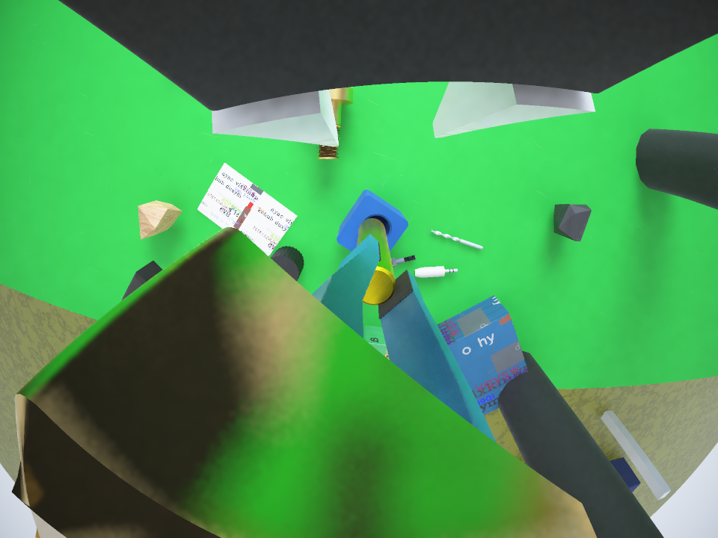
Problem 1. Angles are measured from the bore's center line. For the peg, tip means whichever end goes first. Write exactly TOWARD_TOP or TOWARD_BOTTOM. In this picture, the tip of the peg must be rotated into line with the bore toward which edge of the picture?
TOWARD_BOTTOM
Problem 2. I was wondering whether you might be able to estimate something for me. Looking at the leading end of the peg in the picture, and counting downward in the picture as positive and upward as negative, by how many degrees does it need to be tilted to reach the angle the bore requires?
+2°
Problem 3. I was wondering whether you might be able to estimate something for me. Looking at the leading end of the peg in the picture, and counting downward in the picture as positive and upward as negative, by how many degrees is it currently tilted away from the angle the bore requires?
-2°
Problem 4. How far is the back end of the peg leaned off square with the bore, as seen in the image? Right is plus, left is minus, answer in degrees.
-2°
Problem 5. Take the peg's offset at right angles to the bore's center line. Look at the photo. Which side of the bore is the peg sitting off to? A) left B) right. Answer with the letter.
A
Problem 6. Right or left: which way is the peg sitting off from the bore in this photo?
left
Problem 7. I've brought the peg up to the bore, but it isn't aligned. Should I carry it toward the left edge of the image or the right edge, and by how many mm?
The right edge, 3.8 mm
